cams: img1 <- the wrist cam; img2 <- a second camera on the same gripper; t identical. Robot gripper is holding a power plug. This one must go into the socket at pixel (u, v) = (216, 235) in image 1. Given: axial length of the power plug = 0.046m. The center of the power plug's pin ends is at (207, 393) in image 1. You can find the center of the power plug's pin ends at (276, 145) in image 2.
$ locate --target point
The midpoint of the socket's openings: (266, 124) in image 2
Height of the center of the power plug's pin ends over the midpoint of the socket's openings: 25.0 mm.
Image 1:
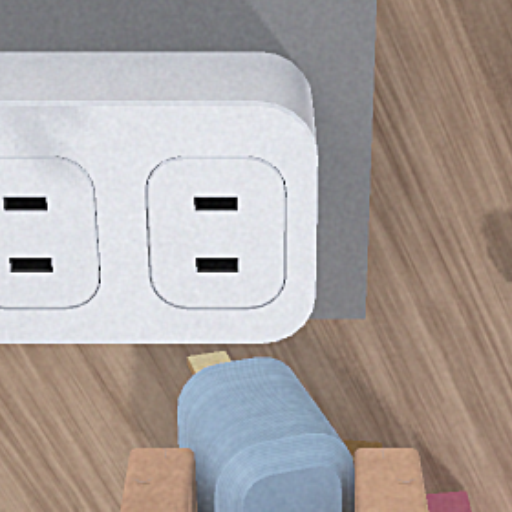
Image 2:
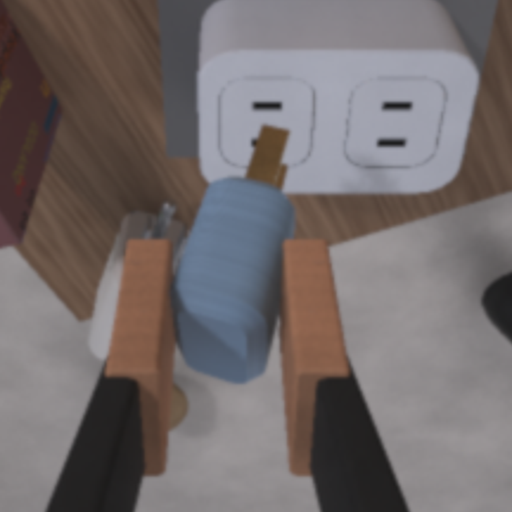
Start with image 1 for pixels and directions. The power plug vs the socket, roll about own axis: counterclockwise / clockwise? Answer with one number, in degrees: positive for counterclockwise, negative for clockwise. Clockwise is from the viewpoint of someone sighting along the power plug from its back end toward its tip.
0
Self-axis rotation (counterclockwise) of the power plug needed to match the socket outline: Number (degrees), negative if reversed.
0
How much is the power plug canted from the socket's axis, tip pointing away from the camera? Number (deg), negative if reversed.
12
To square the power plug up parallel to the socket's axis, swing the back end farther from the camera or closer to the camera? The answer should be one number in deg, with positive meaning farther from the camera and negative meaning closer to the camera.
12
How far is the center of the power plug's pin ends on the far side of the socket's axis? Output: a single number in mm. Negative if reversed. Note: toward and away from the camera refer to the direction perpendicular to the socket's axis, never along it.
15.5
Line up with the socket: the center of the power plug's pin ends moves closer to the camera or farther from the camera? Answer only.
closer
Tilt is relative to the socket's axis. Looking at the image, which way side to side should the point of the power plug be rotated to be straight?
Right
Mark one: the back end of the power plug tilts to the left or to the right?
right
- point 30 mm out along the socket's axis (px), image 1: (206, 330)
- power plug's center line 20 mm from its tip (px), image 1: (238, 455)
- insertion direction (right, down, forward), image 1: [0.00, -0.34, 0.94]
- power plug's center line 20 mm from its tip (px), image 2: (252, 222)
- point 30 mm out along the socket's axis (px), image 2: (272, 211)
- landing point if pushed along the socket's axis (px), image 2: (270, 78)
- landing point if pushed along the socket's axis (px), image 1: (215, 308)
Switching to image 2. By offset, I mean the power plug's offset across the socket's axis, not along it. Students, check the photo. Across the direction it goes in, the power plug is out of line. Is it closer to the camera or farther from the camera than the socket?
Closer
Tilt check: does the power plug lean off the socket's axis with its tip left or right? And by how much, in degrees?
18° right
